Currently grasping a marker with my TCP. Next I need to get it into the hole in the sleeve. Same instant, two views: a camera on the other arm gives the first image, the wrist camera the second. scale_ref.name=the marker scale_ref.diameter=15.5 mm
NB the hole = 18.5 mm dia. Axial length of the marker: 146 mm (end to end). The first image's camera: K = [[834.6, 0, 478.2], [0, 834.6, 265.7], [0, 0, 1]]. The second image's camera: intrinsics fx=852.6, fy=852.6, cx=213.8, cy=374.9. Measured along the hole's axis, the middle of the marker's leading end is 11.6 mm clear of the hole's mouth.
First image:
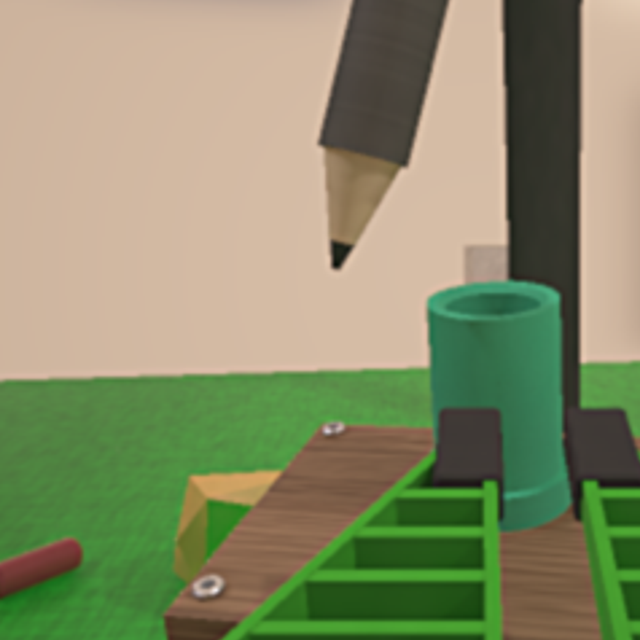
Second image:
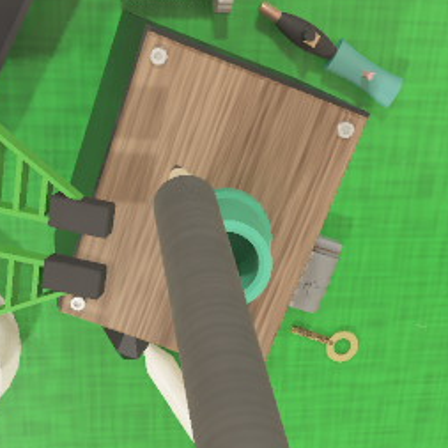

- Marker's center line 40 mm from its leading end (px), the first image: (392, 34)
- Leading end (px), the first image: (335, 269)
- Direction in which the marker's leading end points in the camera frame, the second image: [-0.14, -0.64, 0.75]

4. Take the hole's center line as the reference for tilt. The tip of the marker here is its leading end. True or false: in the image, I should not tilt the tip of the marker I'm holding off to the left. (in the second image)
True

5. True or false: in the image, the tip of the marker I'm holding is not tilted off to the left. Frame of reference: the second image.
False
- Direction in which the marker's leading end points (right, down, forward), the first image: [-0.24, 0.97, 0.05]
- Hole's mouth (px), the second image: (226, 265)

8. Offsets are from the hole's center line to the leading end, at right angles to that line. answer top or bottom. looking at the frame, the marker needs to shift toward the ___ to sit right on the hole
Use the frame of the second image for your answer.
bottom

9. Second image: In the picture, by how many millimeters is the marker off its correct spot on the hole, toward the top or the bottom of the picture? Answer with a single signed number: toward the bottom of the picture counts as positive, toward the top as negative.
-28.9 mm
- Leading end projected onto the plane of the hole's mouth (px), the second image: (178, 161)
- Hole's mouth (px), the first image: (492, 299)
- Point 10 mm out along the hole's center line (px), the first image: (490, 248)
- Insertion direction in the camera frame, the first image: [0.04, 0.97, 0.25]
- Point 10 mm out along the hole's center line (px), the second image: (227, 274)
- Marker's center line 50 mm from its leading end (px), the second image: (201, 274)

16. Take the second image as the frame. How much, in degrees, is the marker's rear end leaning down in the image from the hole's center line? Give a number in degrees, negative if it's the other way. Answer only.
18

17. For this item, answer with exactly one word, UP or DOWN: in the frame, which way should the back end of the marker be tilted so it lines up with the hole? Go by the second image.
UP
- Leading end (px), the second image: (176, 167)
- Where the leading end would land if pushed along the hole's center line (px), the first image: (341, 335)
